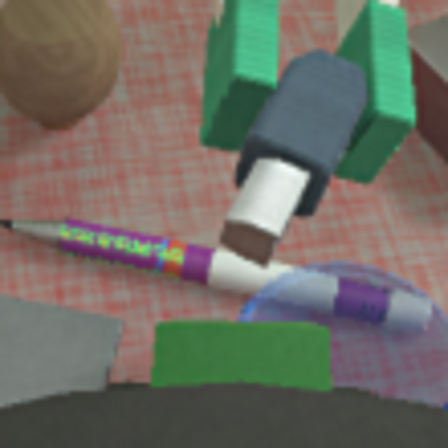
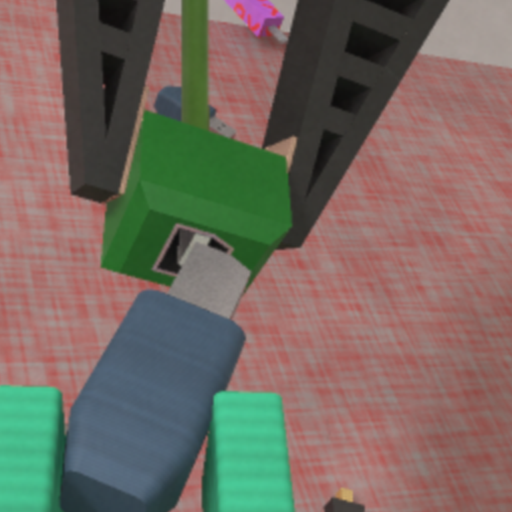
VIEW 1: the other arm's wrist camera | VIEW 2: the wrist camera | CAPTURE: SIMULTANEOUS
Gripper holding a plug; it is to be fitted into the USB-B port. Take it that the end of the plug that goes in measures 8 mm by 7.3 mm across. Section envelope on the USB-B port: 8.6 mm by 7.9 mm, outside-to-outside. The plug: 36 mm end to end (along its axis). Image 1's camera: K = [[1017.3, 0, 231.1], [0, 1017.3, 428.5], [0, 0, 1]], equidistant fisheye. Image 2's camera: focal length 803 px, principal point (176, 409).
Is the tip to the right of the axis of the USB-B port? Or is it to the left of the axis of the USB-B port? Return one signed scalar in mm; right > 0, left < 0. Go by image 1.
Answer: 0.3
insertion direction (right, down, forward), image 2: [0.02, -0.85, 0.53]
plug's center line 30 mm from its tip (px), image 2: (123, 461)
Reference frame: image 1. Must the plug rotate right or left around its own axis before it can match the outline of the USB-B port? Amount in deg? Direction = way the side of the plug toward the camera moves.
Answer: left, 11°
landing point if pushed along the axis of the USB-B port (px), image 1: (245, 308)
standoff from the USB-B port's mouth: 10.8 mm
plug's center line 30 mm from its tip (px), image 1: (321, 98)
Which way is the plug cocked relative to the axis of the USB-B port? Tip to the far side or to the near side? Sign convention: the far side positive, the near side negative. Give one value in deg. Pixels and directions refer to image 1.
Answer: 1
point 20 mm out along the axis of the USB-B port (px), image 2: (193, 376)
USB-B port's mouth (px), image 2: (194, 255)
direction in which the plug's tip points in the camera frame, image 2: [0.34, -0.71, 0.62]
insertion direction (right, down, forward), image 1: [-0.03, 0.87, -0.49]
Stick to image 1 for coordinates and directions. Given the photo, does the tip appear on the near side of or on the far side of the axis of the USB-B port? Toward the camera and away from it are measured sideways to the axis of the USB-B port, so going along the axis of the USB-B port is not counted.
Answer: near side
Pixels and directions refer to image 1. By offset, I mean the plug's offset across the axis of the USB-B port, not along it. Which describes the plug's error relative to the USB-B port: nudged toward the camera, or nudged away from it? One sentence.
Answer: It's nudged toward the camera.
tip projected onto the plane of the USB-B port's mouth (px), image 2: (216, 212)
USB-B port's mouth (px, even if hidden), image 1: (242, 346)
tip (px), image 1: (247, 242)
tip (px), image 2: (217, 276)
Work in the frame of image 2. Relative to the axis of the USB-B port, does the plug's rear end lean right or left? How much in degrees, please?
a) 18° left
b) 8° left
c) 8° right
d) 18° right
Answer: a
